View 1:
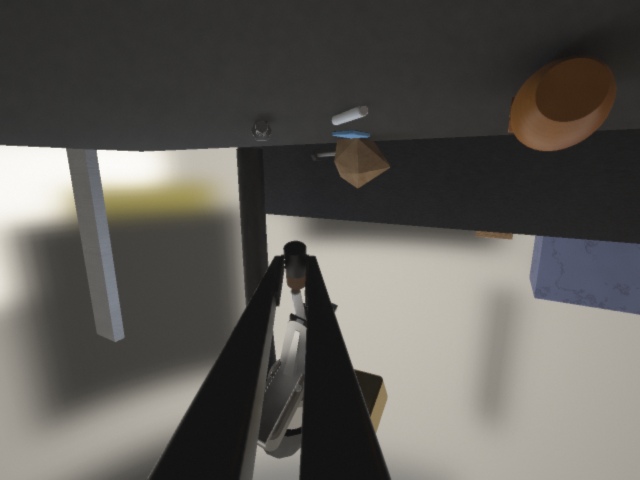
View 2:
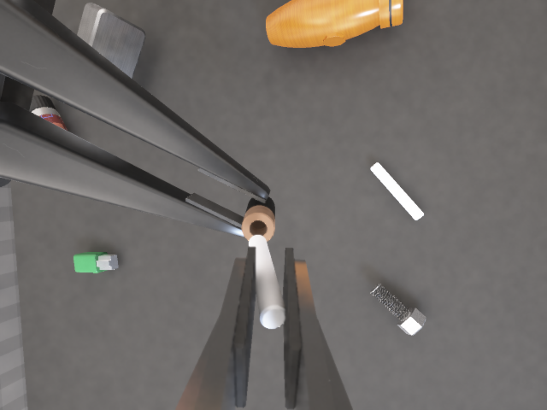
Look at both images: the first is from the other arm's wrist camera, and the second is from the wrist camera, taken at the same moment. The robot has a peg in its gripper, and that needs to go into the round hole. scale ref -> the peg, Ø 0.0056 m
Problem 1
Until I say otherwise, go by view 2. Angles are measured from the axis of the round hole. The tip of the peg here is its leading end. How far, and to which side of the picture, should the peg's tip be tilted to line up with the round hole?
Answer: 8° to the right
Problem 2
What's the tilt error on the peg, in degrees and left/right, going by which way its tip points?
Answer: 8° left
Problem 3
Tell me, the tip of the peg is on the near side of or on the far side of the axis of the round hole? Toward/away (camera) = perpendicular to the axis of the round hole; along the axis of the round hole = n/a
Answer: far side
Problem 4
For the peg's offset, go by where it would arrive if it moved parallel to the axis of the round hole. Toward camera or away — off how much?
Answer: 1.7 mm away from the camera.
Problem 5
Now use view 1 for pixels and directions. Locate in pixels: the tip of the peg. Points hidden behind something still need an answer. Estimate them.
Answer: (295, 290)
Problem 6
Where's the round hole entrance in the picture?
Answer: (297, 282)
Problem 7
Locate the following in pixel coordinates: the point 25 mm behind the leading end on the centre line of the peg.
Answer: (300, 314)
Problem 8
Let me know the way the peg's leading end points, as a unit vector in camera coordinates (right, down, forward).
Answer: [-0.06, -0.69, -0.72]
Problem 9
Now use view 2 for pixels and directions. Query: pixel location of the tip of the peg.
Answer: (257, 242)
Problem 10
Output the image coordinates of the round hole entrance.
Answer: (258, 228)
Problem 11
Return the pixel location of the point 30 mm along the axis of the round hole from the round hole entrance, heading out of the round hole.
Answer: (251, 274)
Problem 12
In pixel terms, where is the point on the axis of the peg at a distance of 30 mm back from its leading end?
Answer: (269, 298)
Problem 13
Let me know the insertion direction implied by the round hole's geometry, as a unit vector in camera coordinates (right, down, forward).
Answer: [0.01, -0.29, 0.96]
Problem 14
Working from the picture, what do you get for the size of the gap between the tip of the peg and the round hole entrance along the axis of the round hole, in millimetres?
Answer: 7.2 mm
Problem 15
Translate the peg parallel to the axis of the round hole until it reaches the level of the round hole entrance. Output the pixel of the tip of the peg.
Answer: (258, 233)
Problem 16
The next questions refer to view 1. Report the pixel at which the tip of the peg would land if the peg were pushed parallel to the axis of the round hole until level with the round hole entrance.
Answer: (294, 281)
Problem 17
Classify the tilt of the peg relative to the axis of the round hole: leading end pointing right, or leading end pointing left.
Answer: left
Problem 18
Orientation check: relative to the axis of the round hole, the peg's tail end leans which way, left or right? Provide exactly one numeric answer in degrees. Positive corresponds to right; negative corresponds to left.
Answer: 4
